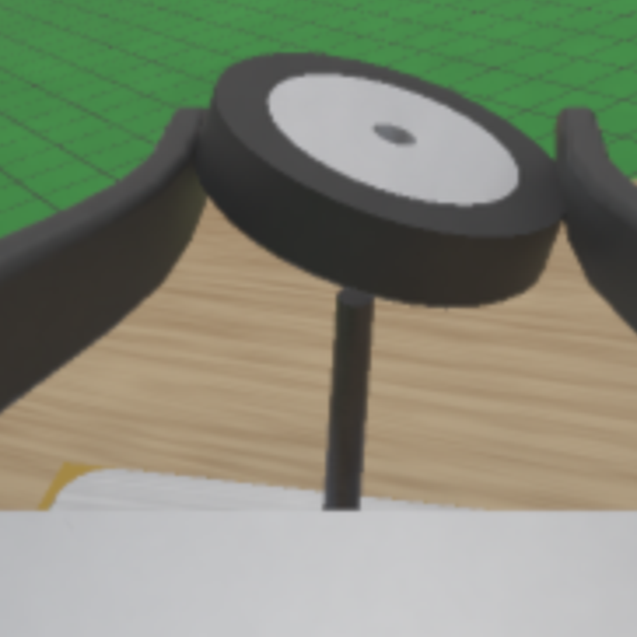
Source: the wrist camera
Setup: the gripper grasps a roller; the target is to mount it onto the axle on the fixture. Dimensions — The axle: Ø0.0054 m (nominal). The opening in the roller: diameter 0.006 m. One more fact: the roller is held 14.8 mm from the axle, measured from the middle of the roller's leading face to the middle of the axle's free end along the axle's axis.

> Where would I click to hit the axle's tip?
[355, 296]

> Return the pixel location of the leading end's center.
[371, 203]

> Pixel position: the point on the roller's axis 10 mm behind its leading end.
[394, 136]

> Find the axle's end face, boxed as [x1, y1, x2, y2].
[336, 286, 375, 306]

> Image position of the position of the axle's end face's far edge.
[356, 286]

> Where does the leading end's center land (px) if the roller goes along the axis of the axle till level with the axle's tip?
[364, 305]

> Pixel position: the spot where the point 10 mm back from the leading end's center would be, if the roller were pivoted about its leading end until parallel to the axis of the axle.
[375, 132]

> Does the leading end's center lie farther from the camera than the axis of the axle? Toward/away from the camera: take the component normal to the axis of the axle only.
no

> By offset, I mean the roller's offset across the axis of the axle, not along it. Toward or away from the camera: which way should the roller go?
Away from the camera

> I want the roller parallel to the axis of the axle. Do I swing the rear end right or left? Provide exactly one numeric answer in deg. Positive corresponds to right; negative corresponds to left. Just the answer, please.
-14

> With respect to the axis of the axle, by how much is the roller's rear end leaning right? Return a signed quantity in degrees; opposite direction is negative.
14

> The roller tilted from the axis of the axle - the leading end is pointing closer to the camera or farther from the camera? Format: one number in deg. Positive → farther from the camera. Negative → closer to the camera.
1
